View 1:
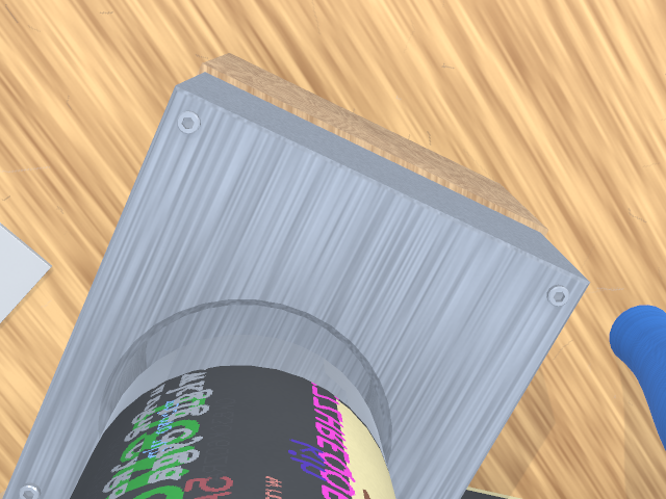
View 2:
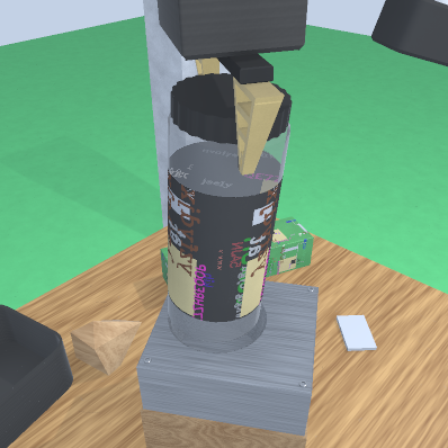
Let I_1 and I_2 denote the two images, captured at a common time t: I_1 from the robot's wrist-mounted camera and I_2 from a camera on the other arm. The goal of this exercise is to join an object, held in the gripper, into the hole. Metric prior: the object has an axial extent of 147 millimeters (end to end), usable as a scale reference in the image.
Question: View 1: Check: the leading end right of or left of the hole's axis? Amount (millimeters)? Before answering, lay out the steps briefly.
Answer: Leading end at [243, 462], hole at [245, 437]
Gap along the axis ≈ 6.6 mm
Pushed straight in, it lands at [246, 447]
Its miss has a component of 2.3 px right
Scale that way ≈ 4.33 px/mm
Offset = 2.3 / 4.33 = 0.5 mm
=> right, 0.5 mm
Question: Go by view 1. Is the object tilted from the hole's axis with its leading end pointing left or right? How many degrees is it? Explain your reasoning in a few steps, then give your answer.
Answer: Leading end at [243, 462]
10 mm back along its center line: [241, 485]
If it were straight, that would be at [238, 487]
The difference has a component of 1.9 px right
At about 4.73 px/mm, that's 1.9 / 4.73 = 0.4 mm
Its rear end leans asin(0.4 / 10) = 2° that way, so its leading end points left
=> left, 2 deg
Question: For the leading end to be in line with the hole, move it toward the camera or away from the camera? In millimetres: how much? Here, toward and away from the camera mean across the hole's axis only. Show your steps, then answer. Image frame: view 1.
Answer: View 1: leading end at [243, 462], hole at [245, 437]
View 2: leading end at [213, 309], hole at [217, 316]
Let g be the gap along the axis, d the offset away from view 1's camera, and s the offset to the right in view 1
s ≈ 0.5 mm
In view 1 it looks 5.5 mm out along the axis: 0.5 g + 0.87 d = 5.5
In view 2 it looks 4.4 mm out along the axis: 0.73 g - 0.03 d - 0.69 s = 4.4
Solving: g = 6.6 mm, d = 2.5 mm
=> toward, 2.5 mm
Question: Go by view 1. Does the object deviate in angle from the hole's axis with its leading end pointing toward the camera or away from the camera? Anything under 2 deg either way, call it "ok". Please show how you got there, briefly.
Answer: If it were straight, the object would be seen about 32° from end-on
It's seen about 28° from end-on
Its rear end leans 32 - 28 = 4° toward the camera, so its leading end points away from the camera
=> away
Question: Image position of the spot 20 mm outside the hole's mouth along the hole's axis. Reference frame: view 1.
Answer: [236, 486]
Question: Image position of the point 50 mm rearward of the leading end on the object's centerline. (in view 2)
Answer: [218, 251]
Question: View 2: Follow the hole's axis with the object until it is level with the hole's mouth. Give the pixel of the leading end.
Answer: [213, 316]
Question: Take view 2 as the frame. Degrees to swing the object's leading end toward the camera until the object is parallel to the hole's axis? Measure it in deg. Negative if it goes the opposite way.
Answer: 2
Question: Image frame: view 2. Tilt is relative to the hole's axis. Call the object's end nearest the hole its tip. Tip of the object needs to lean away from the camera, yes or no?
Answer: No
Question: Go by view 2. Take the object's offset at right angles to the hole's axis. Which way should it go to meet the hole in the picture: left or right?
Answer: Right
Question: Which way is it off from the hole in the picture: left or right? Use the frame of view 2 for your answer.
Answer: Left
